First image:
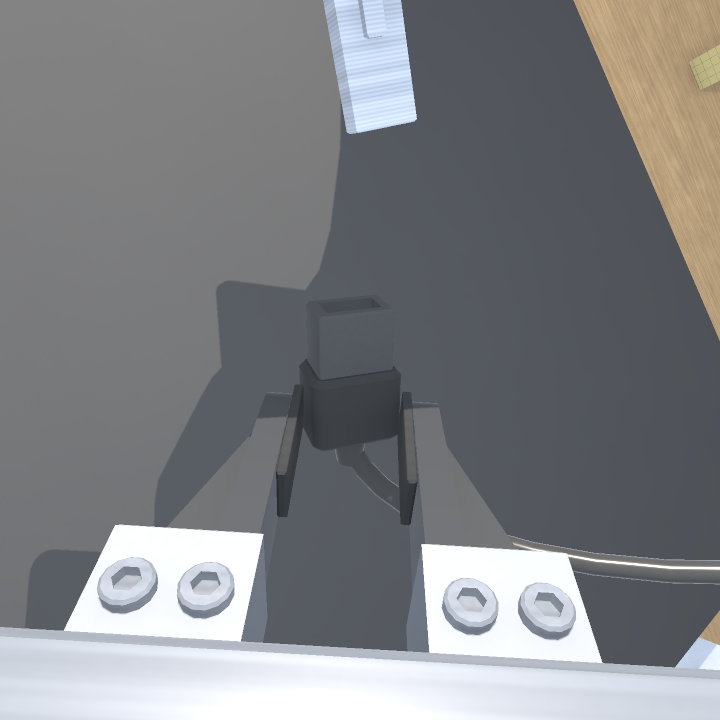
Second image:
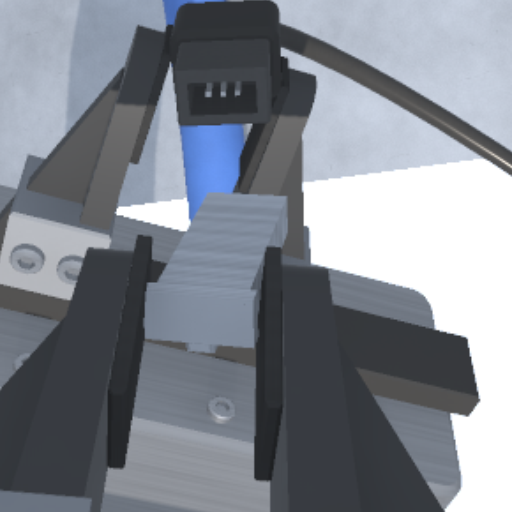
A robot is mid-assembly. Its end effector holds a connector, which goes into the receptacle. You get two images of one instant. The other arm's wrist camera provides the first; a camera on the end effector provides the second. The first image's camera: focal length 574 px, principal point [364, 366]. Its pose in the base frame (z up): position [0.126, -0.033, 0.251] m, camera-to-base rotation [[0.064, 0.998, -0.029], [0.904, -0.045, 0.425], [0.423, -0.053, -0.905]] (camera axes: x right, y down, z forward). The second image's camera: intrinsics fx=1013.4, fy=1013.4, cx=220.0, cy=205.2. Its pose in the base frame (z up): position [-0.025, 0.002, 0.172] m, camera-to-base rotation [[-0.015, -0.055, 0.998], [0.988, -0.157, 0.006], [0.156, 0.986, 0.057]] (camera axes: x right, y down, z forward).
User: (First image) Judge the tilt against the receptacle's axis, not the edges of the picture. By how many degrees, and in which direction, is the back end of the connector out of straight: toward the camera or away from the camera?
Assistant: 2°, away from the camera
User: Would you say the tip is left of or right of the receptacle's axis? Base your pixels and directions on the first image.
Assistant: Right
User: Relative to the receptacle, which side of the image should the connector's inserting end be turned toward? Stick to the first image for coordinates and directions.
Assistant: Left
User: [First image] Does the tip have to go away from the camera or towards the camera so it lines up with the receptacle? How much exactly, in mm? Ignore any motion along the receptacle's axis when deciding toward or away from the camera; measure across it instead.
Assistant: 0.5 mm away
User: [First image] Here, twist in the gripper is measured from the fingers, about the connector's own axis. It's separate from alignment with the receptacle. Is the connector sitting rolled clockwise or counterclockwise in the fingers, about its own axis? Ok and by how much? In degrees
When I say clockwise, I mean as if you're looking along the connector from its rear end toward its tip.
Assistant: 7 degrees counterclockwise
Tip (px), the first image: [381, 127]
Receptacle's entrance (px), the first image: [349, 305]
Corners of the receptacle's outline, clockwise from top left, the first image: [318, 303], [371, 297], [381, 306], [326, 313]
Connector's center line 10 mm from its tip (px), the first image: [369, 48]
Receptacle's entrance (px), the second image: [222, 98]
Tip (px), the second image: [248, 211]
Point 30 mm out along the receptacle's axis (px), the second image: [210, 212]
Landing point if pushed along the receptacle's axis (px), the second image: [252, 110]
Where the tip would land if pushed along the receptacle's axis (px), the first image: [377, 306]
